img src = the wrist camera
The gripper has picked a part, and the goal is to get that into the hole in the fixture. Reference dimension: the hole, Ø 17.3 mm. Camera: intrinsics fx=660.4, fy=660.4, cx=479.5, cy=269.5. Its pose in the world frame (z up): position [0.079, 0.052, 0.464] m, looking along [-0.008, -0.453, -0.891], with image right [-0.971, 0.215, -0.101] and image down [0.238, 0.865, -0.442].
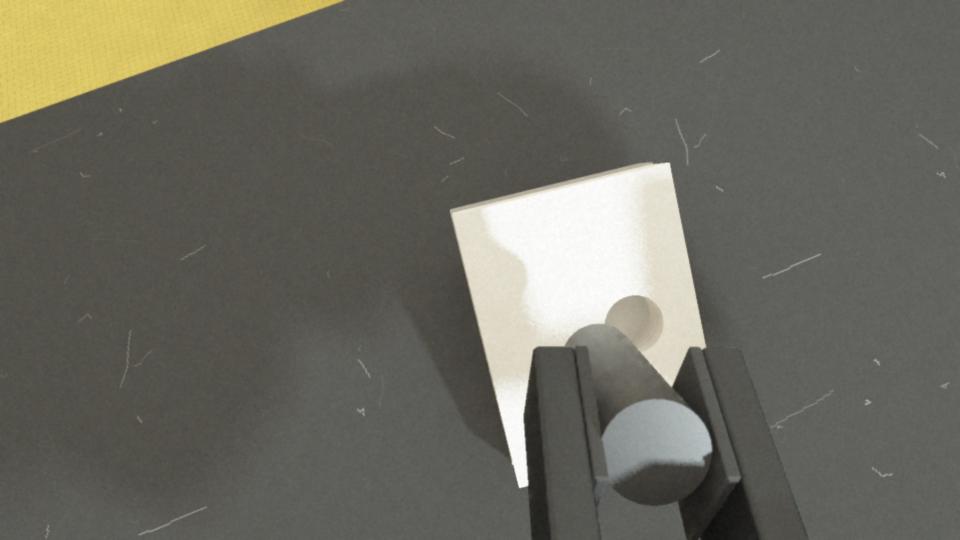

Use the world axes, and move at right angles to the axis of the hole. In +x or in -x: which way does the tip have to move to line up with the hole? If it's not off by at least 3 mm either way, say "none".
-x
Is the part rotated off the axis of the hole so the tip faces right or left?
right
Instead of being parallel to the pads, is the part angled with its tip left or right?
right
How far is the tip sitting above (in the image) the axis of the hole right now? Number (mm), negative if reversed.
0
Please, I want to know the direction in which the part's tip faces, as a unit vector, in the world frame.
[-0.05, -0.56, -0.83]
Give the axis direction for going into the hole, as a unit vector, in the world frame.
[0.00, -0.57, -0.82]
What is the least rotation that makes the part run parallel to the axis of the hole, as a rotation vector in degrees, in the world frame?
[-1, -3, 2]
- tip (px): (597, 359)
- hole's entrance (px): (634, 324)
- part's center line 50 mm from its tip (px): (648, 441)
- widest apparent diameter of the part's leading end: 73 px
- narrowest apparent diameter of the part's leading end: 70 px
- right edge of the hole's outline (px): (663, 324)
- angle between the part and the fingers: 39°
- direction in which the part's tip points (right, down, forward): [0.02, -0.13, 0.99]
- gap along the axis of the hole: 36 mm
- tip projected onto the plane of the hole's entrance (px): (570, 326)
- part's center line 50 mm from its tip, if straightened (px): (665, 441)
